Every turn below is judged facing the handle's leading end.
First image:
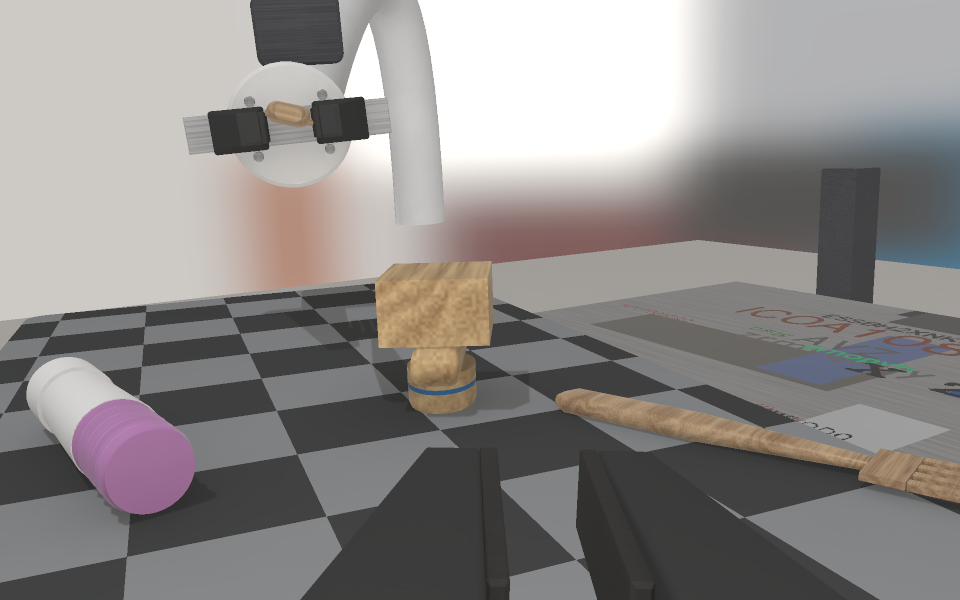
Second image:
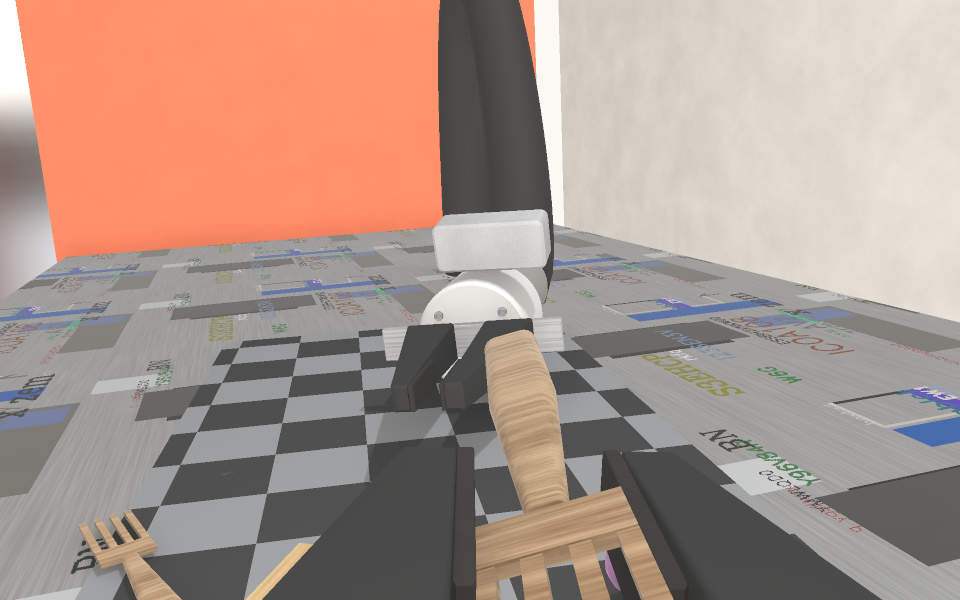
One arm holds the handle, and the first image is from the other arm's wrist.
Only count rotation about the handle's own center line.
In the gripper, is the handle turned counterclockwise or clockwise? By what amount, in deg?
18 deg clockwise
